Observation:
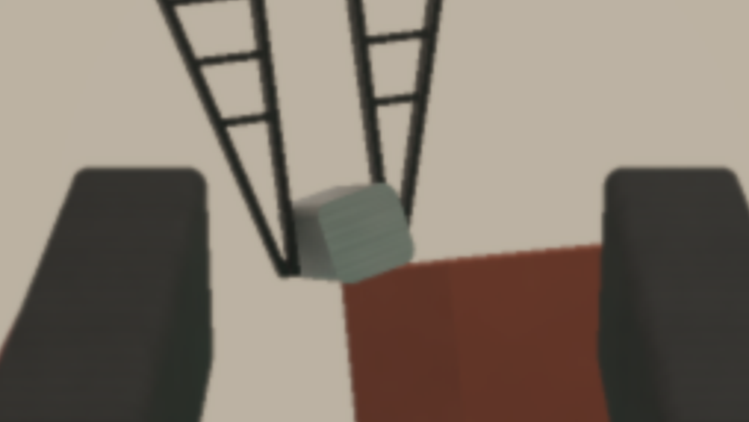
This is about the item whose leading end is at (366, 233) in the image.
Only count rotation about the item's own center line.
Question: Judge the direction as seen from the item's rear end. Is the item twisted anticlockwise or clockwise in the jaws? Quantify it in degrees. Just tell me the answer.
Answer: Clockwise, 11°
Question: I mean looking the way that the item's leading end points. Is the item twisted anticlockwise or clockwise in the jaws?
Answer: Clockwise
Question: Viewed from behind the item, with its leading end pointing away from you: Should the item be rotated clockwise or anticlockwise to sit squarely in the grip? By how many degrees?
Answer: Anticlockwise, 11°
